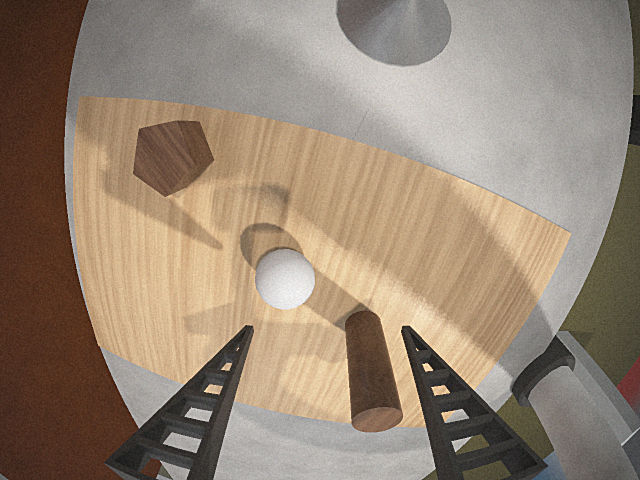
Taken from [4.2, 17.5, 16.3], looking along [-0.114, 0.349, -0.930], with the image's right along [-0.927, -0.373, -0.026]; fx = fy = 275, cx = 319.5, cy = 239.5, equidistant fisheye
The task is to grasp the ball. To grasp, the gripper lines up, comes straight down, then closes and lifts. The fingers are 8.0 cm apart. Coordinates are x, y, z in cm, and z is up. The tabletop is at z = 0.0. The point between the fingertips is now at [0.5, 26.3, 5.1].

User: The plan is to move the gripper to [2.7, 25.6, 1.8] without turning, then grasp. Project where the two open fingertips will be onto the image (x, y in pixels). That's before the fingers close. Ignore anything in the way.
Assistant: [236, 275] and [366, 276]

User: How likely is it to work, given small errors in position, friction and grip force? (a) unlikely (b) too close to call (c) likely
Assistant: c
